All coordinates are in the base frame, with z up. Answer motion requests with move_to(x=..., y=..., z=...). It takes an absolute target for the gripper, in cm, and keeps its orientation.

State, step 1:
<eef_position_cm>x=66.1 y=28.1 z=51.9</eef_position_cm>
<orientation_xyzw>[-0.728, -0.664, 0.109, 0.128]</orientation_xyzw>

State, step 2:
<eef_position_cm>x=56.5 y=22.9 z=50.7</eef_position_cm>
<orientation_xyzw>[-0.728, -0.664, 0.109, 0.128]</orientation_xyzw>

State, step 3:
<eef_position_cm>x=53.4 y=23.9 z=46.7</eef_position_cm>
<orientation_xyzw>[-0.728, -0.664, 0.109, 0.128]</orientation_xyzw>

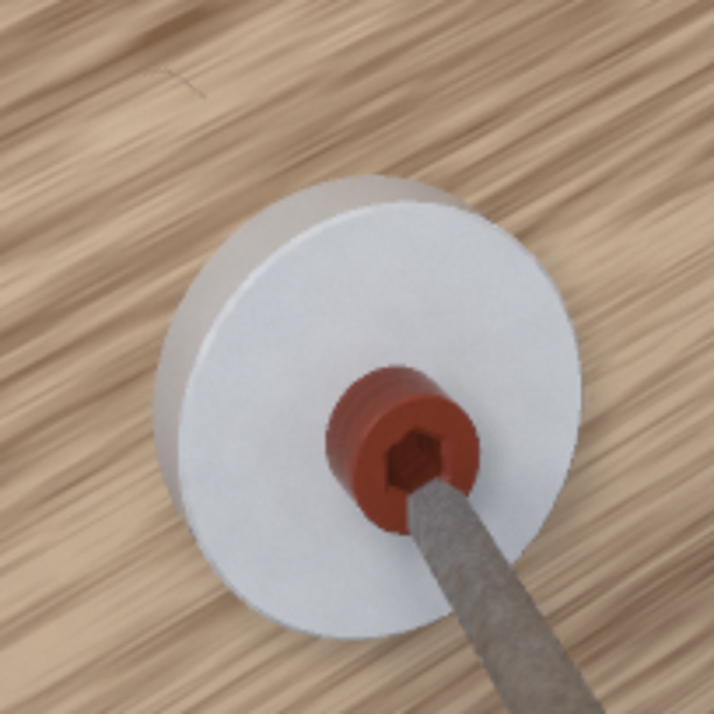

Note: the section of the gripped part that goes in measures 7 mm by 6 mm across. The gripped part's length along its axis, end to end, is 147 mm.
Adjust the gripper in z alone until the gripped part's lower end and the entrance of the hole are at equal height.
move_to(x=53.4, y=23.9, z=45.5)
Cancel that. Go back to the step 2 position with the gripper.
move_to(x=56.5, y=22.9, z=50.7)
